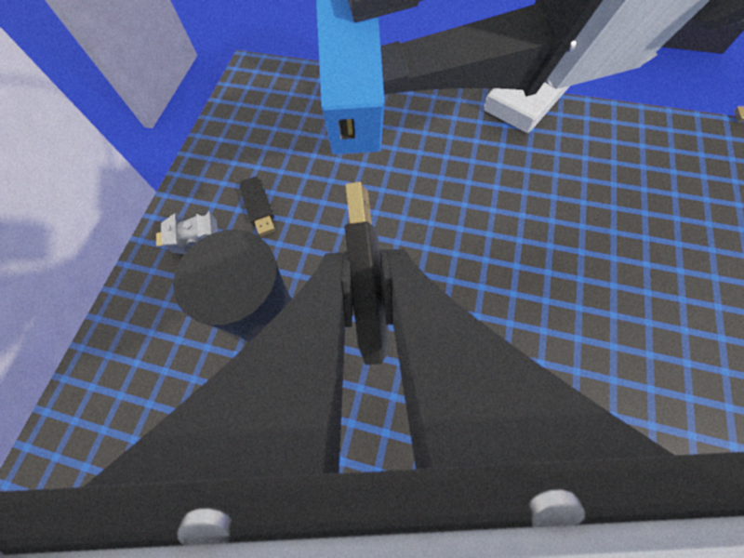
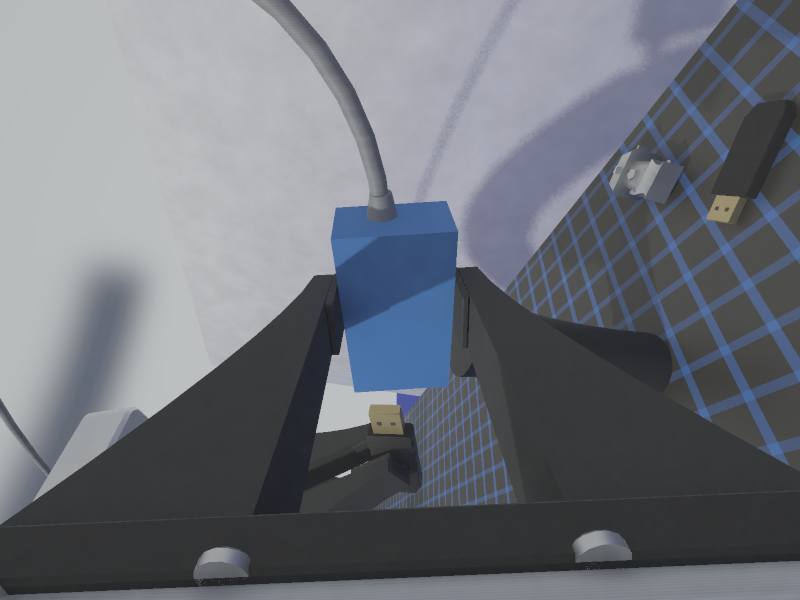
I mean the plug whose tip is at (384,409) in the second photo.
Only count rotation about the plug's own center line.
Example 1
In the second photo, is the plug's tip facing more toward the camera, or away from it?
toward
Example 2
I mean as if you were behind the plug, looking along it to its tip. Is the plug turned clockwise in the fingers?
no
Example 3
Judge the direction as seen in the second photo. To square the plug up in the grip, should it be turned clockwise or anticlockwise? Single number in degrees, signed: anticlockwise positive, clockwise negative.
10
